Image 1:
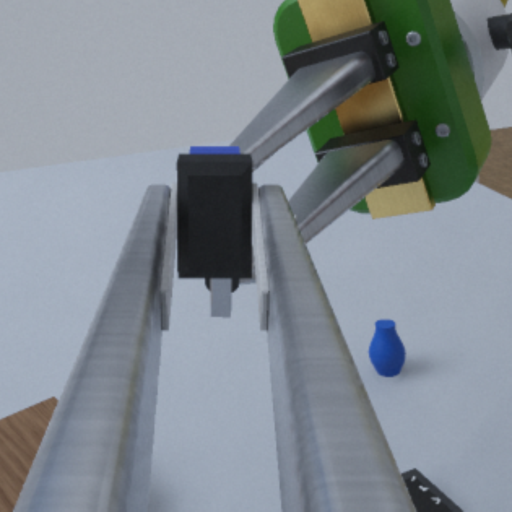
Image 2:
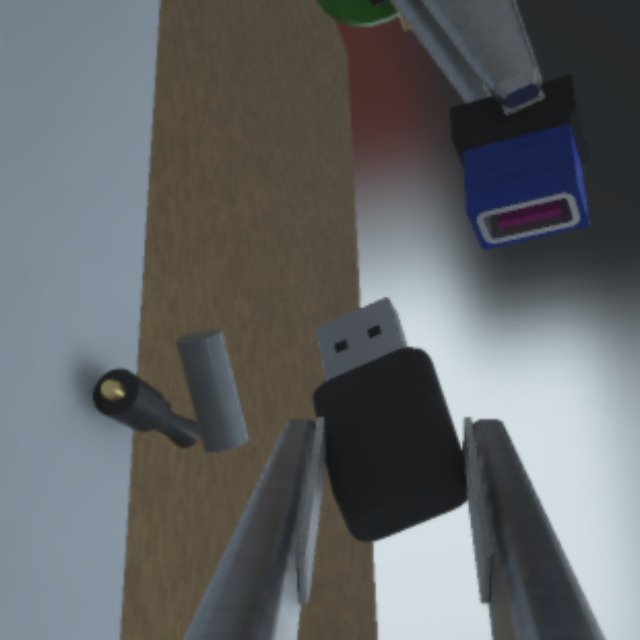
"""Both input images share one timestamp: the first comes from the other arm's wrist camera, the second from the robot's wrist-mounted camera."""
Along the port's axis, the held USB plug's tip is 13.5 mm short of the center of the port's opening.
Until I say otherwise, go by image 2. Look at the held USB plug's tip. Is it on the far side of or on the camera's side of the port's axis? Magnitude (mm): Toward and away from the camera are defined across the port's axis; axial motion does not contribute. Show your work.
Image 2: leading end at (356, 320), port at (528, 218)
Image 1: leading end at (221, 295), port at (214, 188)
Let g be the gap along the axis, d the offset away from image 2's camera, and s the offset to the right in image 2
s ≈ -26.0 mm
In image 2 it looks 12.2 mm out along the axis: 0.73 g + 0.68 d + 0.08 s = 12.2
In image 1 it looks 1.4 mm across the axis (right is positive): -0.96 d - 0.29 s = 1.4
Solving: g = 13.6 mm, d = 6.4 mm
So: Far side, 6.4 mm

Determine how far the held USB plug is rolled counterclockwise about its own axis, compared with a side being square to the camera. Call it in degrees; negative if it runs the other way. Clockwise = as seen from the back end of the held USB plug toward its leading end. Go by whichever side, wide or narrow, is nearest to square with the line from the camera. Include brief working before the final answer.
Across its leading end, its midline runs from (320, 336) to (392, 304)
Square to the camera, that would run from (317, 331) to (394, 309)
So it's rolled about 13° counterclockwise
So: 13

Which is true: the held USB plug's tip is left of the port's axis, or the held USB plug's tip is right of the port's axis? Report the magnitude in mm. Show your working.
Leading end at (356, 320), port at (528, 218)
Gap along the axis ≈ 13.5 mm
Pushed straight in, it lands at (359, 252)
Its miss has a component of 169.4 px left
Scale that way ≈ 6.51 px/mm
Offset = 169.4 / 6.51 = 26.0 mm
So: Left, 26.0 mm

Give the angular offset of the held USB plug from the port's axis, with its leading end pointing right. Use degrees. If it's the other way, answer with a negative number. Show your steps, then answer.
Leading end at (356, 320)
30 mm back along its center line: (400, 483)
If it were straight, that would be at (348, 502)
The difference has a component of 54.1 px right
At about 7.66 px/mm, that's 54.1 / 7.66 = 7.1 mm
Its back end leans asin(7.1 / 30) = 14° that way, so its leading end points left
So: -14

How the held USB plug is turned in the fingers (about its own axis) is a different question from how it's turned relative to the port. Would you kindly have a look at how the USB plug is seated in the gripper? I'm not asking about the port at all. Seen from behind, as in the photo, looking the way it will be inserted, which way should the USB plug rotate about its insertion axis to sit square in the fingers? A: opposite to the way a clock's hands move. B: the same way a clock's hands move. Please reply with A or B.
B

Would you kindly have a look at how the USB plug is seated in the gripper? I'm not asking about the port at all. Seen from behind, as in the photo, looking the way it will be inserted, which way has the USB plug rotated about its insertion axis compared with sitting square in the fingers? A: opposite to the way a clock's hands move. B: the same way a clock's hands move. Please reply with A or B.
A

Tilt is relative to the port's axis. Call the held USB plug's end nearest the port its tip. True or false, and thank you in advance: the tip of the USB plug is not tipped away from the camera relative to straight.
False

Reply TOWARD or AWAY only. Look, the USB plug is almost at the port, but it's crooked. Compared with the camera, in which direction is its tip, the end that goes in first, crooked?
AWAY
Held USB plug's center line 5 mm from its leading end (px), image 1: (221, 281)
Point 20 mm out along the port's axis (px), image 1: (214, 167)
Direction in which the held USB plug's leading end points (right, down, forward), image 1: [-0.03, 0.40, -0.91]
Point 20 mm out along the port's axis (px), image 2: (537, 325)
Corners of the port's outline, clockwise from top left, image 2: (482, 217), (566, 197), (574, 220), (491, 239)
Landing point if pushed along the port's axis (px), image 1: (221, 321)

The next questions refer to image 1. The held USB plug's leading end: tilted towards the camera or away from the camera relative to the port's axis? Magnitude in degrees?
Away, 15°
